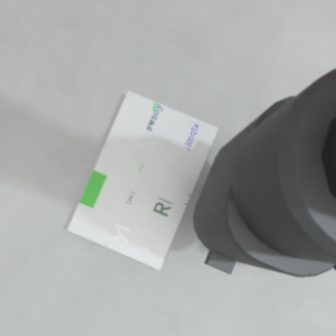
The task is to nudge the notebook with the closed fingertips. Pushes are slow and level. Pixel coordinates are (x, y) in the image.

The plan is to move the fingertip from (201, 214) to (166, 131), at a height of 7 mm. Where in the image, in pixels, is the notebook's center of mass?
(143, 179)

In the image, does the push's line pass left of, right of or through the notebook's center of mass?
Right of it

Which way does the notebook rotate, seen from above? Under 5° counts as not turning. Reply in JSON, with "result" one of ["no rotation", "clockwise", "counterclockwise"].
{"result": "counterclockwise"}
